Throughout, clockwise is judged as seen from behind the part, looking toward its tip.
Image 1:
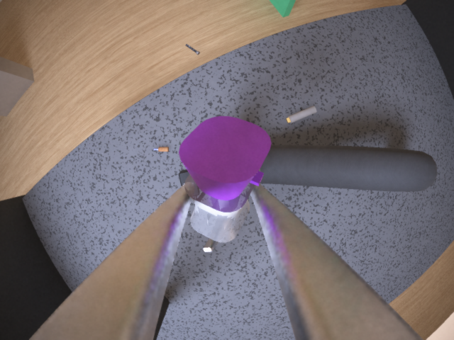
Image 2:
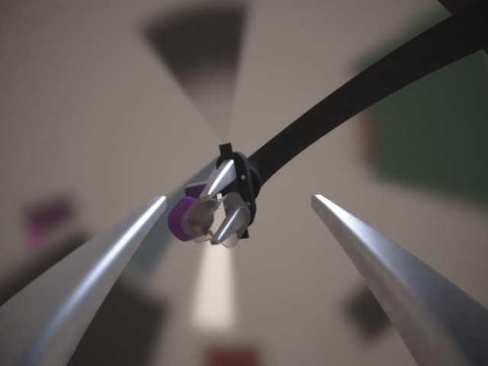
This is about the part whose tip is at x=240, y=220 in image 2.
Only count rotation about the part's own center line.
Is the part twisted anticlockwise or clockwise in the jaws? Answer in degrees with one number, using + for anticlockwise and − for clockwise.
-27.4
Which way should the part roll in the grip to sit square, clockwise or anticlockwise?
anticlockwise
